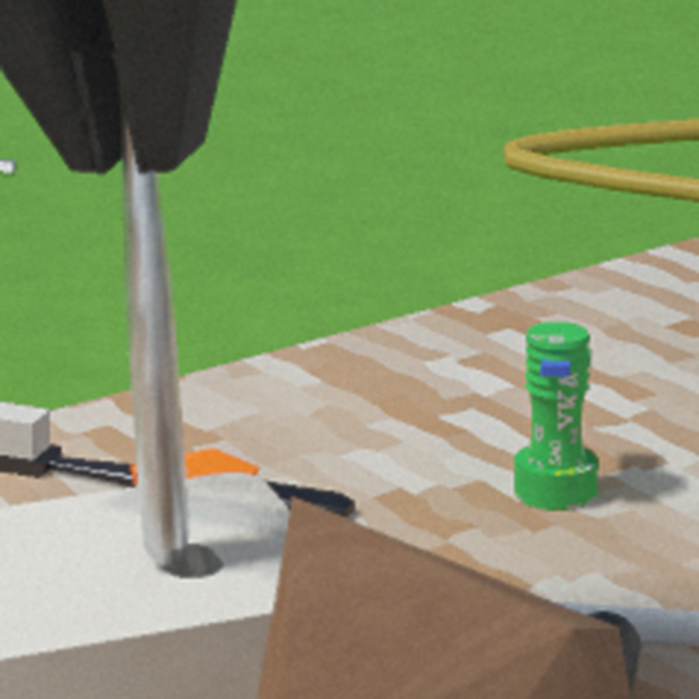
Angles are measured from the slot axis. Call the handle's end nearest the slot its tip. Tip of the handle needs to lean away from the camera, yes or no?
Yes

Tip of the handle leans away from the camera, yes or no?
No

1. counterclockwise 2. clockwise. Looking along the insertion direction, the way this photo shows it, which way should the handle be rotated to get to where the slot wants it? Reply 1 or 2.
1

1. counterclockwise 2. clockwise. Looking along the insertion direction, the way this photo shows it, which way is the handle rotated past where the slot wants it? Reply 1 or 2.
2

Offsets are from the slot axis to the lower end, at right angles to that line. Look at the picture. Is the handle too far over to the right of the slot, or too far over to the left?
left

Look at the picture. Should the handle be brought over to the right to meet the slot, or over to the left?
right

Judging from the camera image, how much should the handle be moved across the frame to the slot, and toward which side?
4 mm toward the right

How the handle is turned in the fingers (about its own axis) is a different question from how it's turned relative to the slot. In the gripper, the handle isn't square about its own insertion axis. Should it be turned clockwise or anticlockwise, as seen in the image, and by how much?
clockwise, 20.9°

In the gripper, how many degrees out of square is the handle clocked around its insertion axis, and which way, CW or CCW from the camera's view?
20.9° CCW

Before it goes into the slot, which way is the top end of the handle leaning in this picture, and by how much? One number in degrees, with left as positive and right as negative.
2.6°

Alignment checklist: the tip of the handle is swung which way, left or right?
right

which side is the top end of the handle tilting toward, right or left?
left
